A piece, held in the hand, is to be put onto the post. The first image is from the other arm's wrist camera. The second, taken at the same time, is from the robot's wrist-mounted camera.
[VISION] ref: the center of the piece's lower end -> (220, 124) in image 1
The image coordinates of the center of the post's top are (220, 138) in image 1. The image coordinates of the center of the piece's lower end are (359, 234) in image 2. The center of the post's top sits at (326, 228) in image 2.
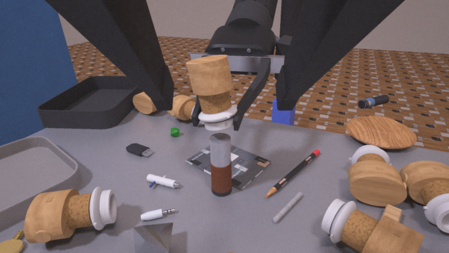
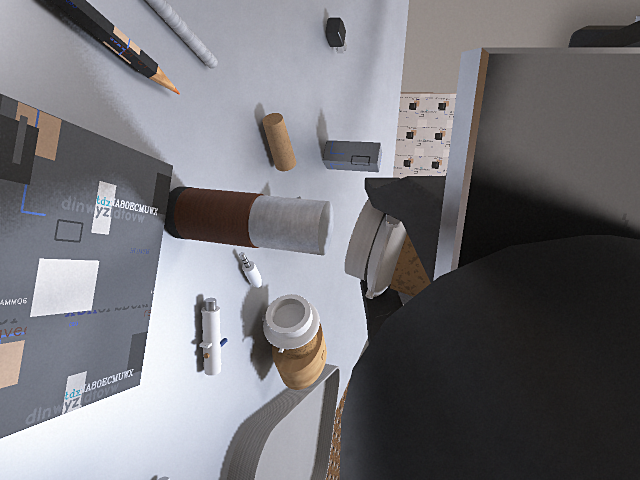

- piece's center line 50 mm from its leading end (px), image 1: (210, 78)
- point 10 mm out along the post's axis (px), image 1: (219, 129)
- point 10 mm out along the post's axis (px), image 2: (349, 230)
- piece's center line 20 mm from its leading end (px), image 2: (407, 251)
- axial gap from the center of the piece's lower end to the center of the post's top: 15.0 mm
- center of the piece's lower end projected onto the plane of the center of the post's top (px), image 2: (324, 230)
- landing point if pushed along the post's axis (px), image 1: (220, 136)
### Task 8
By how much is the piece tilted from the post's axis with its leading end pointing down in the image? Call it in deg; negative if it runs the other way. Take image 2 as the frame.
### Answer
-12
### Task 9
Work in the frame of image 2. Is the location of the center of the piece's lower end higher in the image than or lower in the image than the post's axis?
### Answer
lower
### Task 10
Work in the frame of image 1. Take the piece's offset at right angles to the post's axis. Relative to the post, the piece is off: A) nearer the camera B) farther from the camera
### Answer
B
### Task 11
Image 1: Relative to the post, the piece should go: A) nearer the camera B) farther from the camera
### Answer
A
